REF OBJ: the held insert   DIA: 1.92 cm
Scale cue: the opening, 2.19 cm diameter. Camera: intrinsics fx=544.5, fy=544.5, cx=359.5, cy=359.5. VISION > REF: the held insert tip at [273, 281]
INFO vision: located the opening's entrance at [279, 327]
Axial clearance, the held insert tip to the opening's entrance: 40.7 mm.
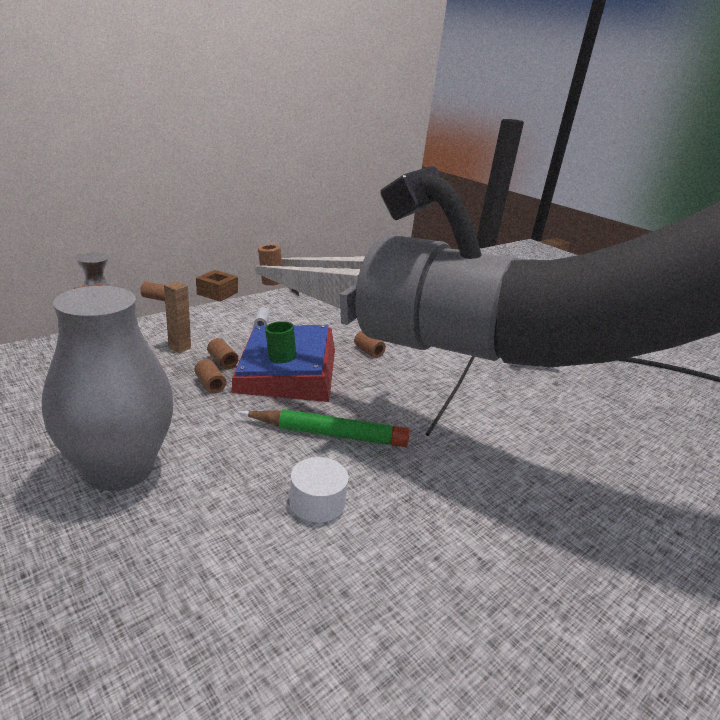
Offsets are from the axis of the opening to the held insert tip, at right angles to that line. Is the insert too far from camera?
Yes
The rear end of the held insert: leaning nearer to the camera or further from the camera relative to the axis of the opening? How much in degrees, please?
0°
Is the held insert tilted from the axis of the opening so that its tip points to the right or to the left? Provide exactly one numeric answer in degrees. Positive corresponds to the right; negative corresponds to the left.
0
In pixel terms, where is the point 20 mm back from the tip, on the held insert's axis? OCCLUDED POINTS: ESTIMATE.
[270, 259]
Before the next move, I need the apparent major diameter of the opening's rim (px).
24
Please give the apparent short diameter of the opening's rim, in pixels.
10
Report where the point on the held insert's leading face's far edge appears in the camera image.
[272, 277]
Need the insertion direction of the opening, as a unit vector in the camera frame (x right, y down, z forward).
[0.03, 0.87, 0.48]
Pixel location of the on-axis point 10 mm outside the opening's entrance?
[278, 317]
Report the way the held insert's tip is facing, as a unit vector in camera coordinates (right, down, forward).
[0.03, 0.87, 0.48]
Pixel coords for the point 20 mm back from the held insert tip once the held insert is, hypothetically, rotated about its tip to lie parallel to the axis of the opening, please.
[270, 259]
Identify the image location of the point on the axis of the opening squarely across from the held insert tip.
[274, 284]
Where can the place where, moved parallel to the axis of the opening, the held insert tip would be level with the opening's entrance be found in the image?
[277, 323]
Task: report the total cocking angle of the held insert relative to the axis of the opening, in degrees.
0
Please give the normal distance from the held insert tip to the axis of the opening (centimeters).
0.9
